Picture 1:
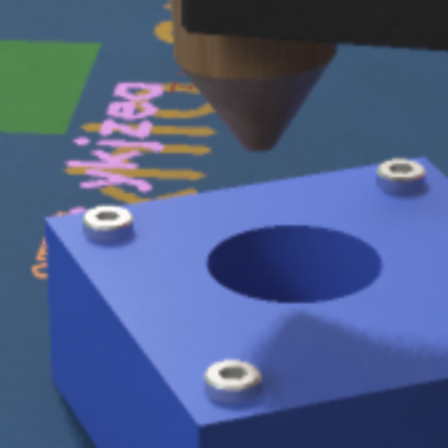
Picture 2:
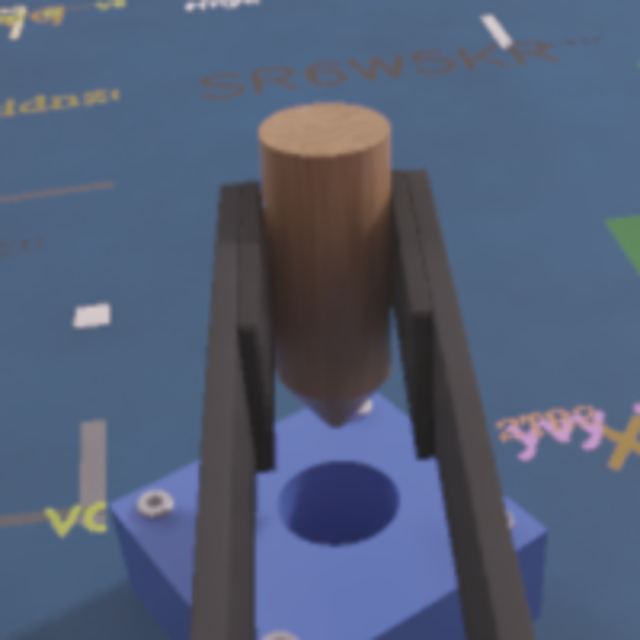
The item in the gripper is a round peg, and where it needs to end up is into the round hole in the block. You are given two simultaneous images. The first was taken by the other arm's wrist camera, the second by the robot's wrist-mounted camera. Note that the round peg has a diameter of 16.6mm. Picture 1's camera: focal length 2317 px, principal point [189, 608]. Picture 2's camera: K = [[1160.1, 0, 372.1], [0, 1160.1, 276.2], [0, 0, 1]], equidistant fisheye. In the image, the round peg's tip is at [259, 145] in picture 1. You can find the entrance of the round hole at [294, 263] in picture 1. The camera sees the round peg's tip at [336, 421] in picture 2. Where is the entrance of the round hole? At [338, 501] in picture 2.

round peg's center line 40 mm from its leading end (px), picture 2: [325, 173]
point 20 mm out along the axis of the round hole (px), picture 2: [329, 400]
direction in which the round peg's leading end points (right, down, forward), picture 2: [0.02, 0.86, 0.51]
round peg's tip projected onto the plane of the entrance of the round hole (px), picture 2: [341, 483]
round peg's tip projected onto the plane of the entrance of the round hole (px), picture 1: [258, 256]
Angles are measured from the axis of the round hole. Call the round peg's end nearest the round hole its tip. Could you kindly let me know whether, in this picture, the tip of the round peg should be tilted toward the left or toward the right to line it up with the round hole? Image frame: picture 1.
The tip should be tilted toward the left.
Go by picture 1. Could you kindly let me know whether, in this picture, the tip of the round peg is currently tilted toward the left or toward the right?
The tip is tilted toward the right.
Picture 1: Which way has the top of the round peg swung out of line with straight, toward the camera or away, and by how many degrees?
Away from the camera, 2°
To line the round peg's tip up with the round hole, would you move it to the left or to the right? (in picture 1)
right
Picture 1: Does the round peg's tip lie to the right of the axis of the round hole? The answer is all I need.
no
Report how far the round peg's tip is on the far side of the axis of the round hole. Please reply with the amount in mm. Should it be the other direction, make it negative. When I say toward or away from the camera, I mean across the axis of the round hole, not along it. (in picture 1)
1.4
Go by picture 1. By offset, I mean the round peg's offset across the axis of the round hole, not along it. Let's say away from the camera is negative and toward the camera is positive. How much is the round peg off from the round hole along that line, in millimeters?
-1.4 mm
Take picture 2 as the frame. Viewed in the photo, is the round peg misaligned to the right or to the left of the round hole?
Right
